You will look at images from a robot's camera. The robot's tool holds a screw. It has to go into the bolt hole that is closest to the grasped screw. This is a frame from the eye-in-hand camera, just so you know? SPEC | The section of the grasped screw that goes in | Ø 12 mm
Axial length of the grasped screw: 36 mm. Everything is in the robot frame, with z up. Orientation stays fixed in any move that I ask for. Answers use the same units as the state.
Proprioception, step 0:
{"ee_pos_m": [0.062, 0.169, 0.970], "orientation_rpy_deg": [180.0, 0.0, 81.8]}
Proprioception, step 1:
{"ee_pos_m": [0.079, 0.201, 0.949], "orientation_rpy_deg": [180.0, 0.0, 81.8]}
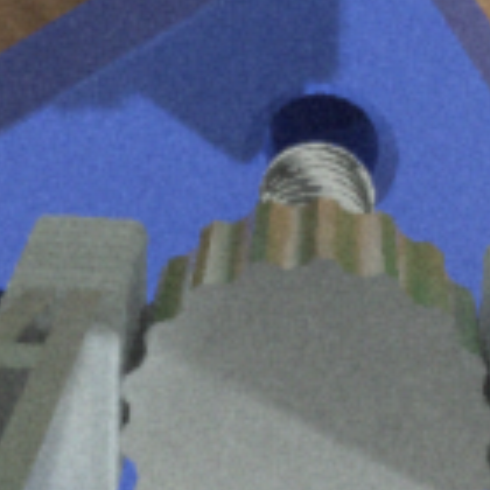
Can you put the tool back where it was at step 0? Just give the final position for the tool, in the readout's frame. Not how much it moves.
[0.062, 0.169, 0.970]

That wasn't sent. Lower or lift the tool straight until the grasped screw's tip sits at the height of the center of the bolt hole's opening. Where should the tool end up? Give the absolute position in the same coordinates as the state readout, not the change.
[0.079, 0.201, 0.941]

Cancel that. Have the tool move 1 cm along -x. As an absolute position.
[0.069, 0.201, 0.949]
